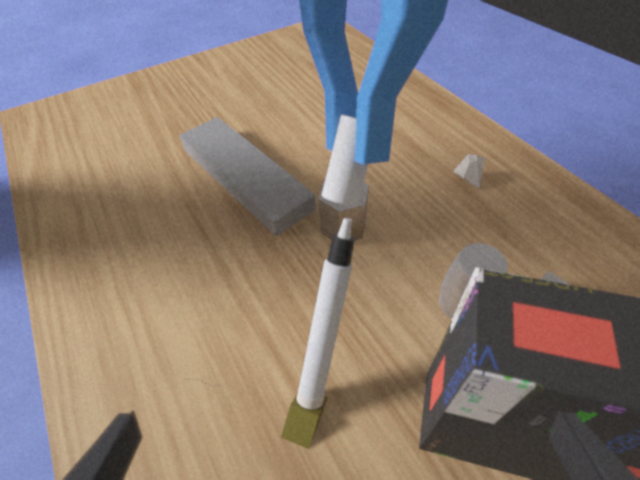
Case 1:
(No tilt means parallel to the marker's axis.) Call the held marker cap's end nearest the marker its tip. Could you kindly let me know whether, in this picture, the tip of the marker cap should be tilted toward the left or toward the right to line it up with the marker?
The tip should be tilted toward the right.
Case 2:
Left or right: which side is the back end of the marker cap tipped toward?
Right
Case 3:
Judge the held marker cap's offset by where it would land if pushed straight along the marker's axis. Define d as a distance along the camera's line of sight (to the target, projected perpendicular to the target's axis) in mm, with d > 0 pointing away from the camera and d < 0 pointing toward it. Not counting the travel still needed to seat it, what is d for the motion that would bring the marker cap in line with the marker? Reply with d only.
5.3
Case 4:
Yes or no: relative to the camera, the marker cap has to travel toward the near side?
No
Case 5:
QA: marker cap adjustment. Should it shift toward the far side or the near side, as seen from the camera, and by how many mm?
Far side, 5.3 mm
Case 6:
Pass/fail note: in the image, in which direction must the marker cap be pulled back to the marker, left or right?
Right
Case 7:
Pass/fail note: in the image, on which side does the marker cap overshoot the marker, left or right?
Left
